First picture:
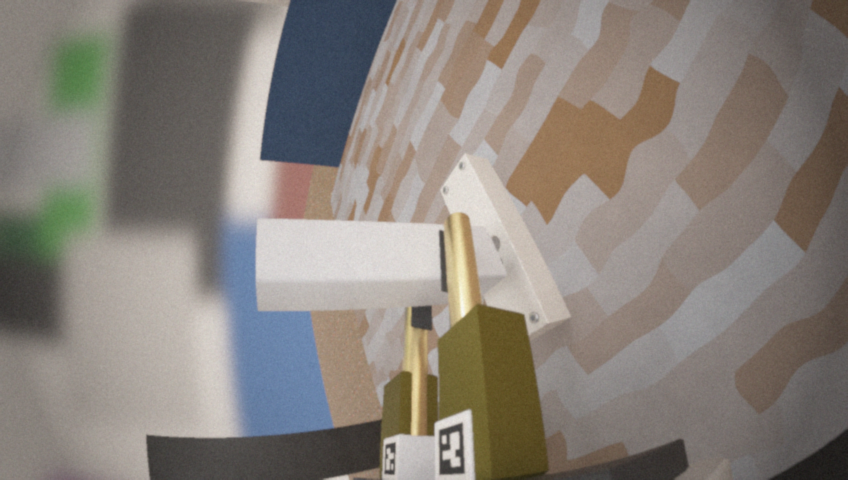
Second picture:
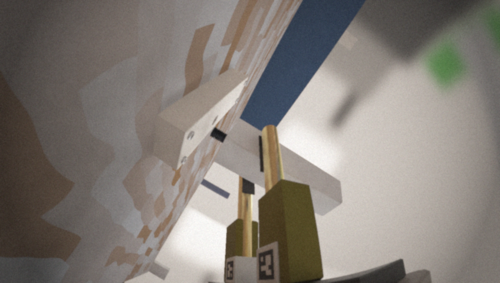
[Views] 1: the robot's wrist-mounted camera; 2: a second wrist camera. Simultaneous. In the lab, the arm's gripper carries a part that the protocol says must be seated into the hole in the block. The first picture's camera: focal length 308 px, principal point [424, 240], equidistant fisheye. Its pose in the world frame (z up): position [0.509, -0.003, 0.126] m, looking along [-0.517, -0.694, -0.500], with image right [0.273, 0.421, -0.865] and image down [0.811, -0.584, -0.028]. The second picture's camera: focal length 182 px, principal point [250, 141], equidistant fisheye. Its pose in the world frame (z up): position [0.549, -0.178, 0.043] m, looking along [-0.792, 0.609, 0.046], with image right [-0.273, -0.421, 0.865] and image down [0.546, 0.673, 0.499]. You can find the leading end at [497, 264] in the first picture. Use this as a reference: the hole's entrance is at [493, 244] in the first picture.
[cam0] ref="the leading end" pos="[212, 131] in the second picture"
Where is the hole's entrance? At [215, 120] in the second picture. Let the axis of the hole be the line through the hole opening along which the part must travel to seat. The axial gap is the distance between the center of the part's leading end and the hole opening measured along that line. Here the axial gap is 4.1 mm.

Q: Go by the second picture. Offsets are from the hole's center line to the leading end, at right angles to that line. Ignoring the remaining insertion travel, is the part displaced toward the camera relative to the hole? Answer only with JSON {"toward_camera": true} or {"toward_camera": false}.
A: {"toward_camera": true}
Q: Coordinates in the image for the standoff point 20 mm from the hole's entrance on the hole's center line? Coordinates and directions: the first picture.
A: [462, 243]
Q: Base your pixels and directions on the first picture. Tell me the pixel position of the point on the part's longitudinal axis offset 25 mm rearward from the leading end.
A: [455, 265]
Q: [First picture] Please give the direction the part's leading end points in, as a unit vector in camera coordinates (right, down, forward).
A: [0.87, 0.03, 0.50]
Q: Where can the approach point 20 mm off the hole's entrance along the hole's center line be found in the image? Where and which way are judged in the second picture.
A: [238, 133]
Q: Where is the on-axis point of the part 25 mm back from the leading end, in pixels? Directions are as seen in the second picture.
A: [243, 149]
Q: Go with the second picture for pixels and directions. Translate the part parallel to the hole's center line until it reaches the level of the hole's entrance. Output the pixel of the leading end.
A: [207, 128]
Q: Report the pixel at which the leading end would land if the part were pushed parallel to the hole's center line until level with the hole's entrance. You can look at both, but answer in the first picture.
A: [503, 264]
